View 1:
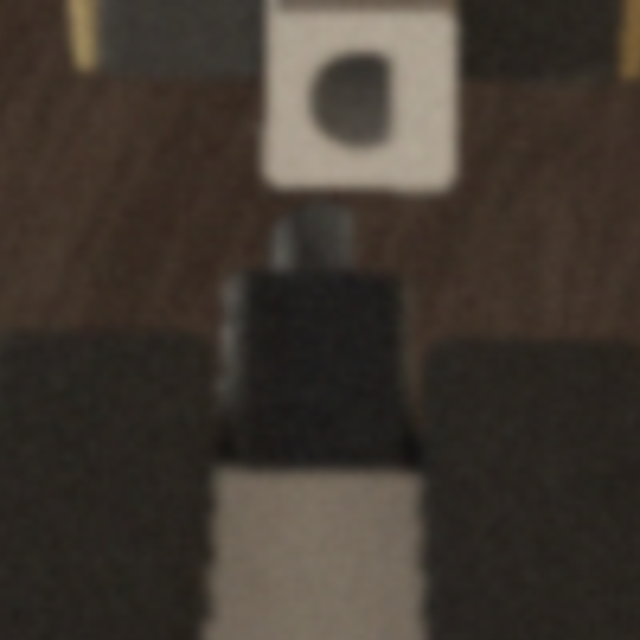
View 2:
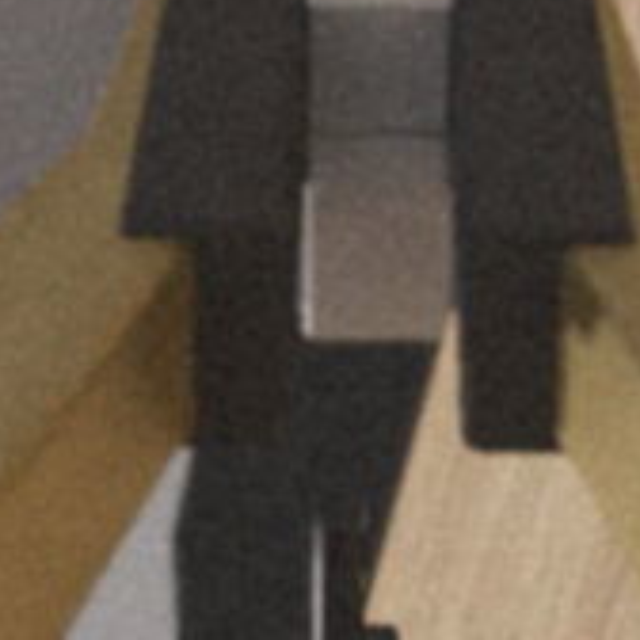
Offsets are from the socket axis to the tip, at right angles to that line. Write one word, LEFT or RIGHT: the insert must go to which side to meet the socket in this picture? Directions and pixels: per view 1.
RIGHT

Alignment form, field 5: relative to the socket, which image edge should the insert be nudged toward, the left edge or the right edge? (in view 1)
Right edge

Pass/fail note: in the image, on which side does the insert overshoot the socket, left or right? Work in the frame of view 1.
Left
